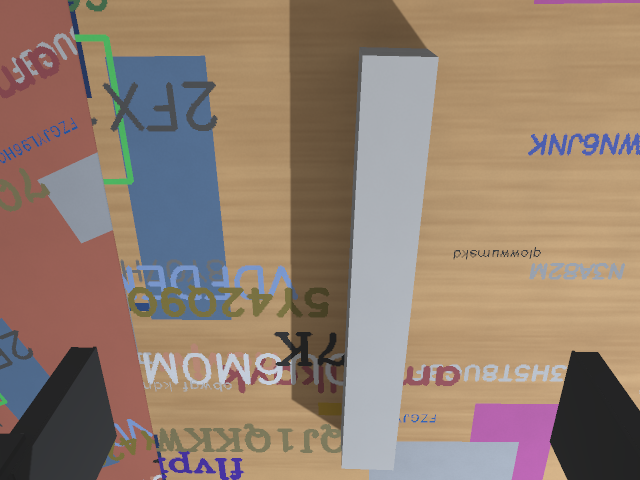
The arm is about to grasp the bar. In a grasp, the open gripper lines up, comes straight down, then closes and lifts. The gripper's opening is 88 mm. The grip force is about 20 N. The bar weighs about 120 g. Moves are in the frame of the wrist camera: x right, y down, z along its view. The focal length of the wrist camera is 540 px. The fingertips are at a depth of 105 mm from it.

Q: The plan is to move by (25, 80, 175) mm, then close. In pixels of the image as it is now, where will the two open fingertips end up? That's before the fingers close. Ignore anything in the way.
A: (288, 451) and (458, 453)

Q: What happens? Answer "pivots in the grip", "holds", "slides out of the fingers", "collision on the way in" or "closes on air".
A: holds
